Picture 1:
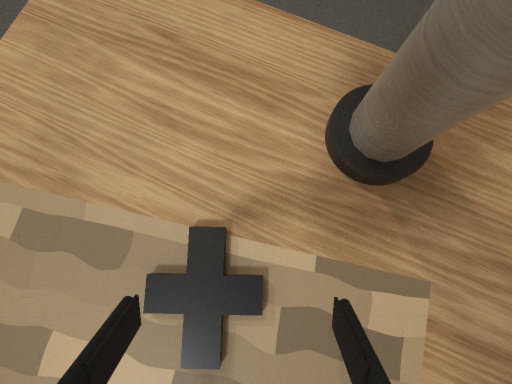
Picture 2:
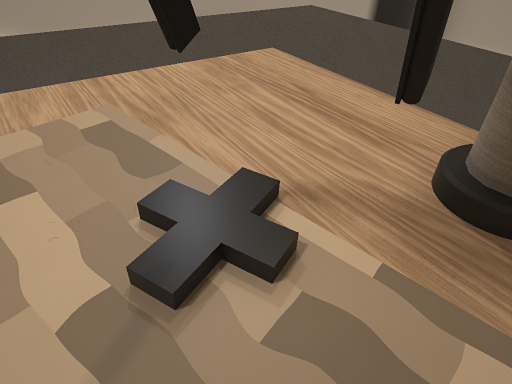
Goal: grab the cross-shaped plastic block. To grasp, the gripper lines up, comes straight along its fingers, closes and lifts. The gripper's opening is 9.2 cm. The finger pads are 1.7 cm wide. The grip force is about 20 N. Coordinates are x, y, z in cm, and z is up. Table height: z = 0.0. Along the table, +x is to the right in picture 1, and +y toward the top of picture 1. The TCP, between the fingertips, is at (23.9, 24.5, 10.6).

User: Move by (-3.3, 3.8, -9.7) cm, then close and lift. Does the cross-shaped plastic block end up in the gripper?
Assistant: Yes.

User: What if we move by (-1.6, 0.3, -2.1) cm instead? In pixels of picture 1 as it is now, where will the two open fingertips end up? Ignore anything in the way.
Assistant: (126, 295) and (293, 298)
